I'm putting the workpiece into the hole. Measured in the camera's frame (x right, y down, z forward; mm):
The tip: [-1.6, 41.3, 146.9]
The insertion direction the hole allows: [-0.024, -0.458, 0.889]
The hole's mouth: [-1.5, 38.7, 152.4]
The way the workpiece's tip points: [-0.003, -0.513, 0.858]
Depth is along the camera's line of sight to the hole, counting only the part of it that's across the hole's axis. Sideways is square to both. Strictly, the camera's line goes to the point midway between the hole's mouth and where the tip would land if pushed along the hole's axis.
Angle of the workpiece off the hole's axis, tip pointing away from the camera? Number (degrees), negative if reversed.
-4
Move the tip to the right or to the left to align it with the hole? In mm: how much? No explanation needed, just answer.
right, 0.2 mm
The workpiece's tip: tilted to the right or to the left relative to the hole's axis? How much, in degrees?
right, 1°
